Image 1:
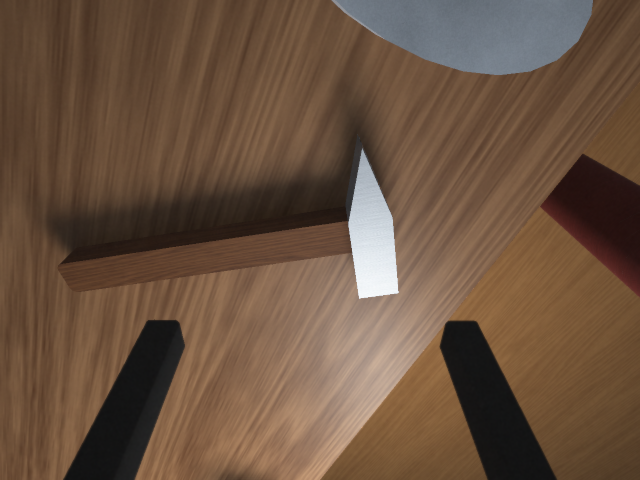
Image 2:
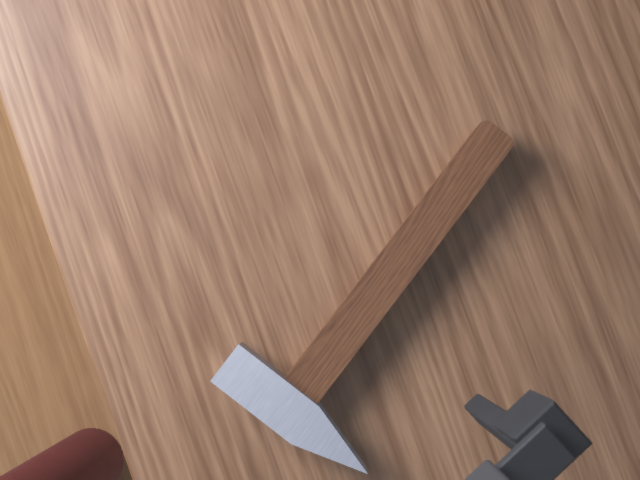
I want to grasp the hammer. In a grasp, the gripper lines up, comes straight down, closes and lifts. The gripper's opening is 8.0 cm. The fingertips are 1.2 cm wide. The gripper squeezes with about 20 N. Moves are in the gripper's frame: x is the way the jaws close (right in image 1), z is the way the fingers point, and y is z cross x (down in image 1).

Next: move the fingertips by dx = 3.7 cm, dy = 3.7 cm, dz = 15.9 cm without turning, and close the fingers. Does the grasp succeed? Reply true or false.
true

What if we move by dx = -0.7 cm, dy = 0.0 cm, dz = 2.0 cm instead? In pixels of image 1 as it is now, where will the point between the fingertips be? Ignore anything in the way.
(294, 289)

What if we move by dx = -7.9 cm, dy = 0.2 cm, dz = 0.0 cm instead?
(57, 333)

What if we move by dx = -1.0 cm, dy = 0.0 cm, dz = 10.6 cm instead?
(295, 189)

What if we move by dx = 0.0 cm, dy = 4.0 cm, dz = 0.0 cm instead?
(312, 409)
